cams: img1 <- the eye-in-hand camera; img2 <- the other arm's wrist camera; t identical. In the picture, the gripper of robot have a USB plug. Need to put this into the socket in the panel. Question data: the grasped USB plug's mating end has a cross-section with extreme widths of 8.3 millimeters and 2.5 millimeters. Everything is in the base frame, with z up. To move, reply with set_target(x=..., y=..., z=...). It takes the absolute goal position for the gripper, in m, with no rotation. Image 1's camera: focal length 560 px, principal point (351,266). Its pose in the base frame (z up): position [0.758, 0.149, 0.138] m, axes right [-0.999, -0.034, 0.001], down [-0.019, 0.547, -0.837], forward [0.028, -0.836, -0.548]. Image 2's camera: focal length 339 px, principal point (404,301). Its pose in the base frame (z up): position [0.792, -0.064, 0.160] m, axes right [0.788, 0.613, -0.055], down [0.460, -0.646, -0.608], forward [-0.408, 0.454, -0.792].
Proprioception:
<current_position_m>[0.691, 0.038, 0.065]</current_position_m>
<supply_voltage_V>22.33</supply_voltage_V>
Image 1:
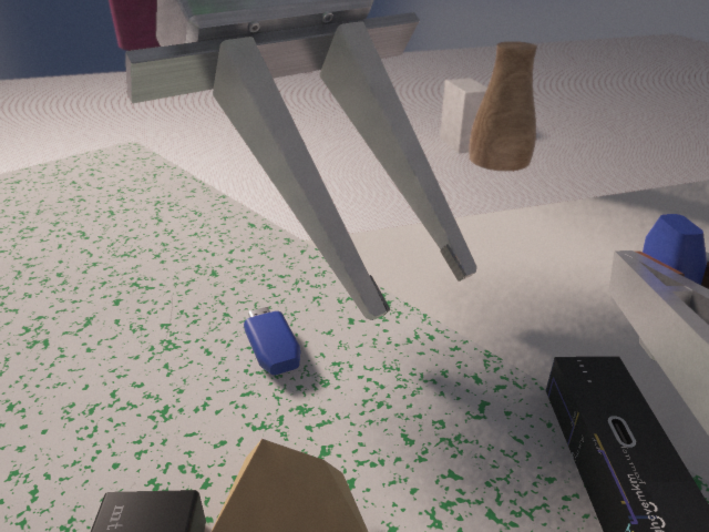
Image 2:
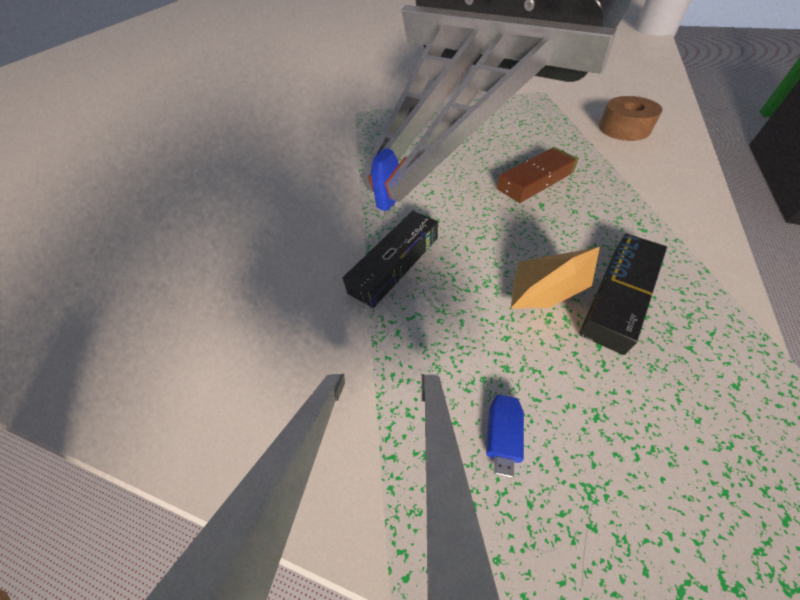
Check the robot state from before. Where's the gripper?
[0.691, 0.038, 0.065]
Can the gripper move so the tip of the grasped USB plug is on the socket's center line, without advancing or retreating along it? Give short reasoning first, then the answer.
Now at [0.691, 0.038, 0.065]
Move by [-0.002, -0.002, 0.000]
x: 0.691 - 0.002 = 0.689
y: 0.038 - 0.002 = 0.036
z: 0.065 + 0.000 = 0.065
So: set_target(x=0.689, y=0.036, z=0.065)
